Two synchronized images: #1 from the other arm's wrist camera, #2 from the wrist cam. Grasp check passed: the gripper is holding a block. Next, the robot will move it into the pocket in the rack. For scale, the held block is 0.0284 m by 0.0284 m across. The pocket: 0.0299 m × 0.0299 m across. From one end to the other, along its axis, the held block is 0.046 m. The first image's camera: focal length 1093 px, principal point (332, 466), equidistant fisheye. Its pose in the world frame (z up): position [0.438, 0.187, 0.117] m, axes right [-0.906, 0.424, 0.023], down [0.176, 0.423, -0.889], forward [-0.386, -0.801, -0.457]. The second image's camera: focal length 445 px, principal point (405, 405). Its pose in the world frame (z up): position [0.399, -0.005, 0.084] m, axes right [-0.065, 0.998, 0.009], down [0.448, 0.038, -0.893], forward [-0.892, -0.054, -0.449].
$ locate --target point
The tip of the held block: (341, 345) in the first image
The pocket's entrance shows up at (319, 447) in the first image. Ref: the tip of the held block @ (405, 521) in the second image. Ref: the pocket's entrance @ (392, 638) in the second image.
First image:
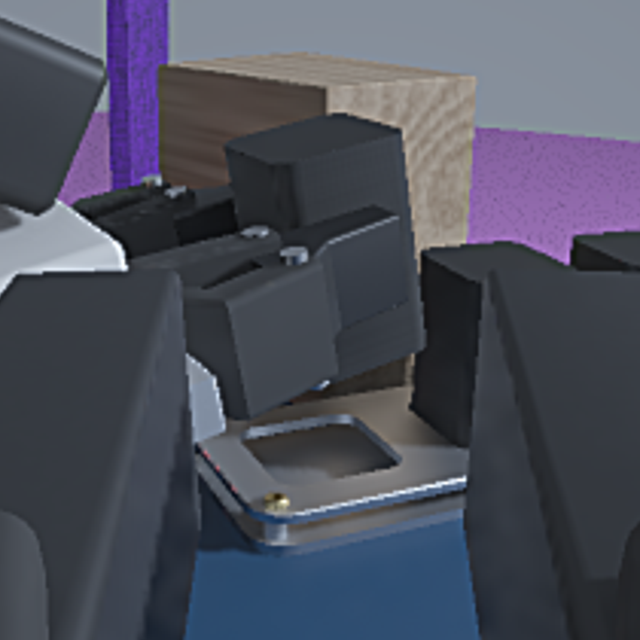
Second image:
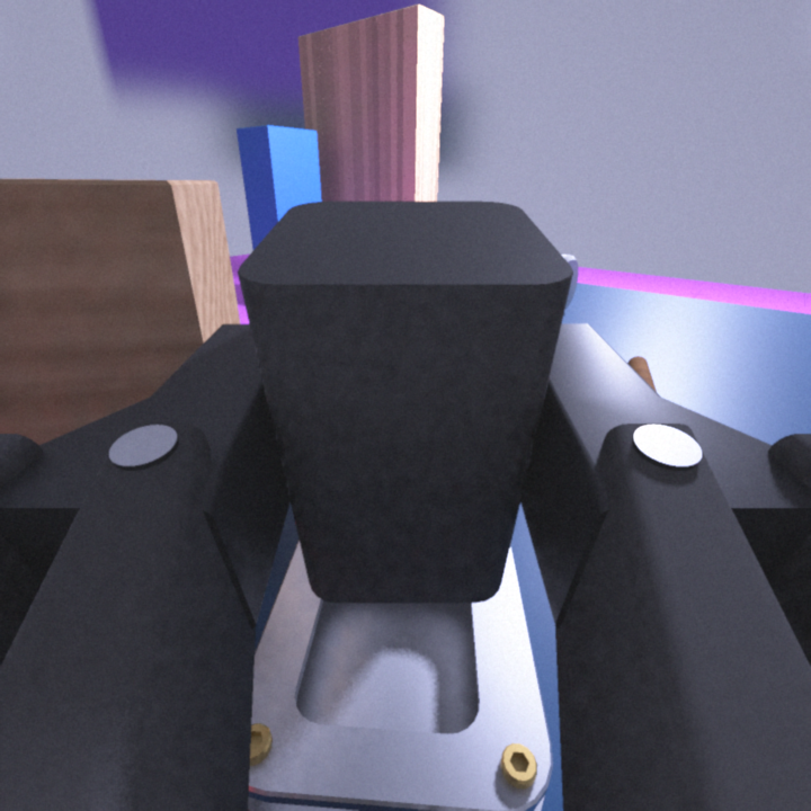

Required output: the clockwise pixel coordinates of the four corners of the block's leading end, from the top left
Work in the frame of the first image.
(253, 345), (364, 306), (434, 346), (314, 391)

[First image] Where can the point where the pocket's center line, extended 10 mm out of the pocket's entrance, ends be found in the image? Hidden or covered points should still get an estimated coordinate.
(320, 406)

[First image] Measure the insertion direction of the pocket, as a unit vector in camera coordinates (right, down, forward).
[-0.02, 0.89, 0.46]

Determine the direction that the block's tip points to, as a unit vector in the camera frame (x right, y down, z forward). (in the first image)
[0.13, 0.84, 0.52]

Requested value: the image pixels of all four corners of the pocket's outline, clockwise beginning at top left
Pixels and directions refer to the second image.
(328, 570), (469, 578), (482, 736), (286, 721)

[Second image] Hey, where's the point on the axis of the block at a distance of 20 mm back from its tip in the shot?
(405, 427)

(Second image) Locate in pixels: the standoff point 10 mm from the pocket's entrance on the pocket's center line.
(392, 600)

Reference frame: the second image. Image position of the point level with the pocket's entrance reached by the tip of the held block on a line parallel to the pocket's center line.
(404, 620)

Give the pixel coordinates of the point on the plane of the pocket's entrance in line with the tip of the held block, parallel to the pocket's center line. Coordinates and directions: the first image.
(338, 448)

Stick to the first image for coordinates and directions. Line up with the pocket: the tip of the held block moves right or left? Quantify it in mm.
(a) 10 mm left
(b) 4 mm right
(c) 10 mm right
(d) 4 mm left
d

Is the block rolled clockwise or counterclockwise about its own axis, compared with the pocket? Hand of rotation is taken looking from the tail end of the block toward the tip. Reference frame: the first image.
counterclockwise

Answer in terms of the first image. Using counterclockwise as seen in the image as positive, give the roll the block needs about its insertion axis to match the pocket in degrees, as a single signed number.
-4

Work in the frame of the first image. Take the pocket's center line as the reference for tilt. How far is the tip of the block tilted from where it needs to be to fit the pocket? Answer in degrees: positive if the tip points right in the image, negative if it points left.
+9°

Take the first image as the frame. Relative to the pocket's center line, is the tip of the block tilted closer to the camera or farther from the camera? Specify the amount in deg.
4 deg farther
